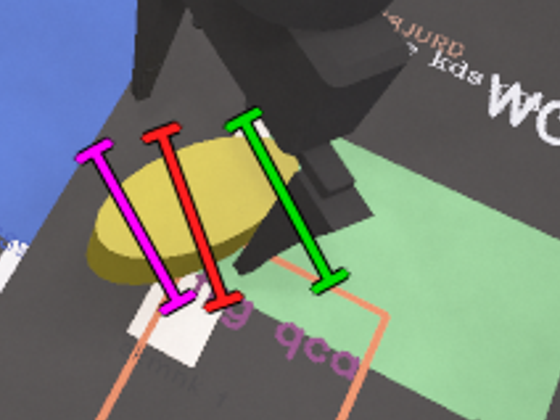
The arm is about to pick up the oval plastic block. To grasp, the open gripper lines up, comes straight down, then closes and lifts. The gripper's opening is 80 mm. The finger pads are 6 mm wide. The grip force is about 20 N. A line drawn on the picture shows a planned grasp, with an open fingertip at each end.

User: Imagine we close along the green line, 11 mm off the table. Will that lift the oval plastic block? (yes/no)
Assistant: no
